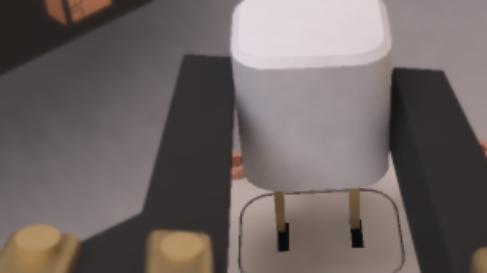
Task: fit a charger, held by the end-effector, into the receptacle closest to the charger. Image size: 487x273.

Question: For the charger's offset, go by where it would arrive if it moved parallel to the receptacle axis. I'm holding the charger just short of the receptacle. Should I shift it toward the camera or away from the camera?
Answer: I should shift it toward the camera.
